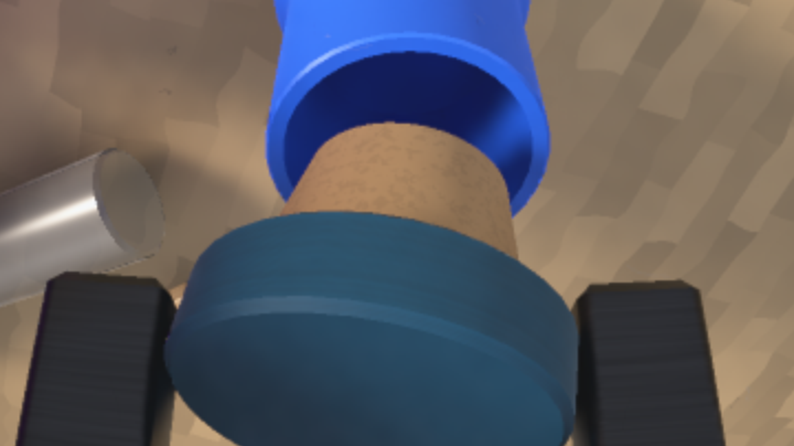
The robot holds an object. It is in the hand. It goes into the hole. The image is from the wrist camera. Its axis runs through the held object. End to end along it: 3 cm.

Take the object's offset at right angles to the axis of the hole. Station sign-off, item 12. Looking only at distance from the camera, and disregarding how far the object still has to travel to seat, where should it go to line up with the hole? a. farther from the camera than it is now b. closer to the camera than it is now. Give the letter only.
b
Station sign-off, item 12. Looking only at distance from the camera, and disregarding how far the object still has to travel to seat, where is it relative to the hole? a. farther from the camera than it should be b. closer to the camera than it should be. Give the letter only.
a
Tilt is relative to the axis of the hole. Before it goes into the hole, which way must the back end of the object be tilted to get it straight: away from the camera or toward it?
The back end must be tilted 9° toward the camera.
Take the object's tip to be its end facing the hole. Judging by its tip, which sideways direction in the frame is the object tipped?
Right
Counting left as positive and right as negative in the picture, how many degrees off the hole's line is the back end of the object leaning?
10°
